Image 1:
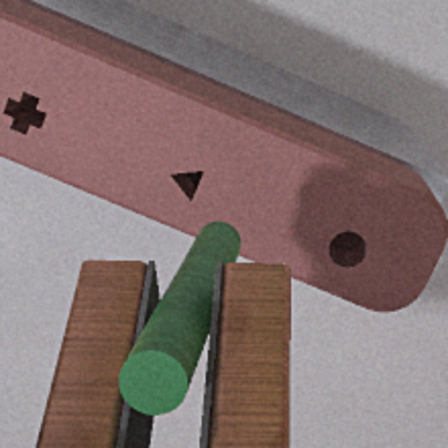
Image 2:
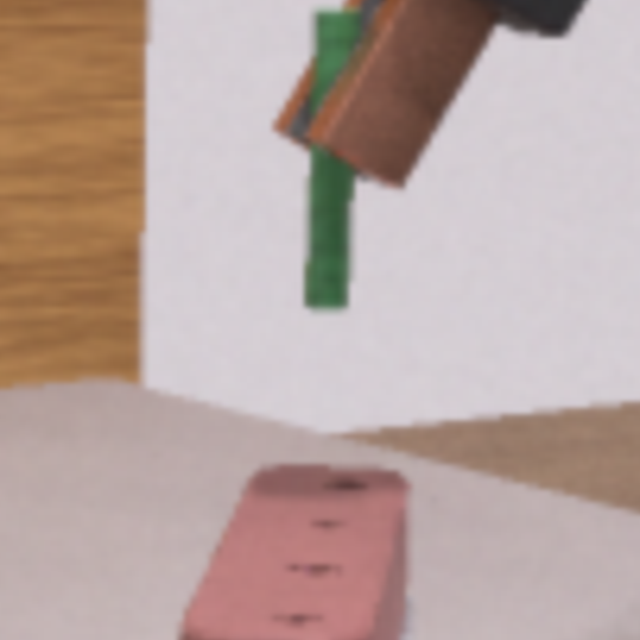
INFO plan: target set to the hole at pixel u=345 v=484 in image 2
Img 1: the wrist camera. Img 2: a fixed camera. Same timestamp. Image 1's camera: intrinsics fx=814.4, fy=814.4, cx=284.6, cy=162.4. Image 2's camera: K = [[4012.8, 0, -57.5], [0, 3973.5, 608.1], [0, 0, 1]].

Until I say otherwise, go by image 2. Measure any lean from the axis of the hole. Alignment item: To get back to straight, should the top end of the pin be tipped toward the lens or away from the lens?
The top end should be tipped 2° away from the lens.
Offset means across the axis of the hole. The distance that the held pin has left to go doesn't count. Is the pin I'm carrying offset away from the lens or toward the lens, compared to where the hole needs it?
It's offset toward the lens.
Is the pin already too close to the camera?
Yes
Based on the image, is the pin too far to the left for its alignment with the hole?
Yes
